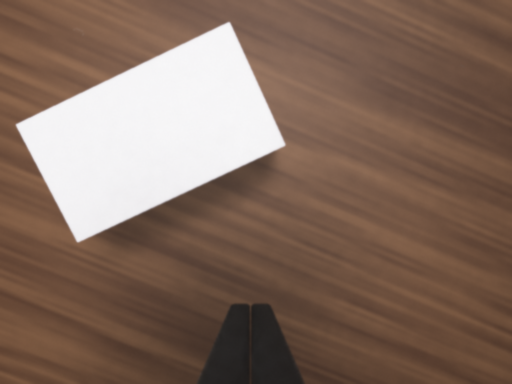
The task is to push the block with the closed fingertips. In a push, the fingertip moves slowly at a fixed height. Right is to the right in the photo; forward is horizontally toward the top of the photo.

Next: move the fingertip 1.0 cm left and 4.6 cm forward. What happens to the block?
It slides, and turns counterclockwise by about 30° (seen from above).

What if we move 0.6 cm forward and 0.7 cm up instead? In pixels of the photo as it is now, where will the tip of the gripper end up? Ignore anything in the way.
(250, 303)

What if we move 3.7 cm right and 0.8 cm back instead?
(404, 345)
